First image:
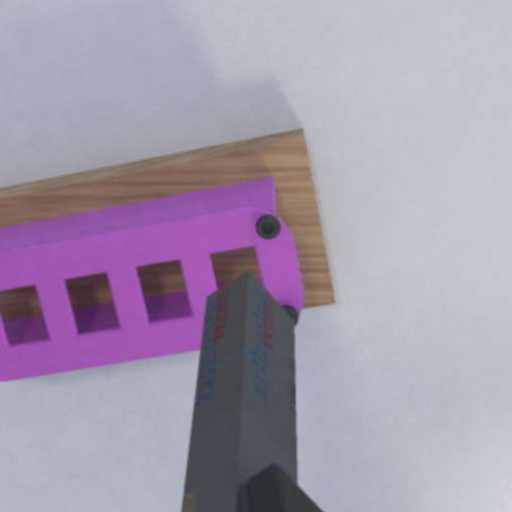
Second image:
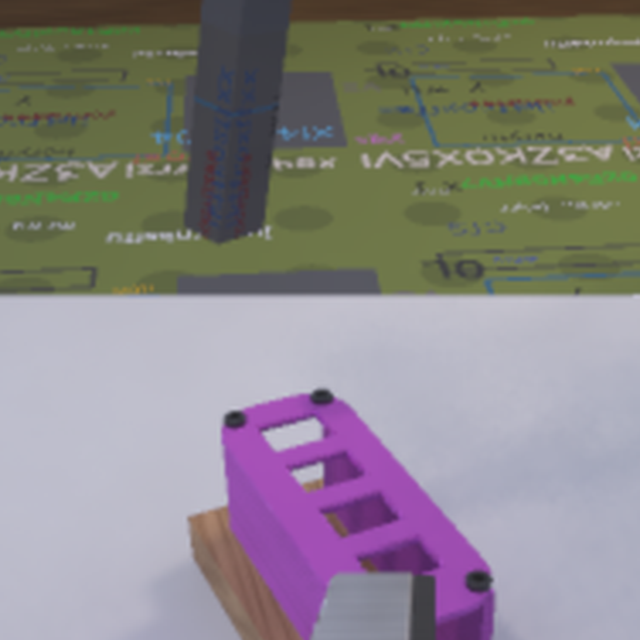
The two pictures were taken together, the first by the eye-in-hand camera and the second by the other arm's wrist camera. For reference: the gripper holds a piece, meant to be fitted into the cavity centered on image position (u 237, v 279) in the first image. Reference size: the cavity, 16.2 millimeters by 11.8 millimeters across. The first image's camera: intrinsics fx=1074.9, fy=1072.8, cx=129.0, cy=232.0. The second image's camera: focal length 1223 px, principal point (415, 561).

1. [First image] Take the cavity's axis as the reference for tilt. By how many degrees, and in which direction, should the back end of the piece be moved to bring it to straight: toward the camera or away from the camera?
10°, toward the camera
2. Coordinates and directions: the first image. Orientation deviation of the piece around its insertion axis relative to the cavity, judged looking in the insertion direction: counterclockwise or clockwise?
counterclockwise
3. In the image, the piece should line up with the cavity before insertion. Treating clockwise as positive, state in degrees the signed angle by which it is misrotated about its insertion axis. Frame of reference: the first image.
-26°
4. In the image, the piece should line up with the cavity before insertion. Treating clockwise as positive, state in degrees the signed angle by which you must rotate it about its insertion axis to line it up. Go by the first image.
+26°
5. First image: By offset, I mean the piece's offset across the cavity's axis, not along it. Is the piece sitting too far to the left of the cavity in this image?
No
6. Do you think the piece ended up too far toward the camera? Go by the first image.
Yes
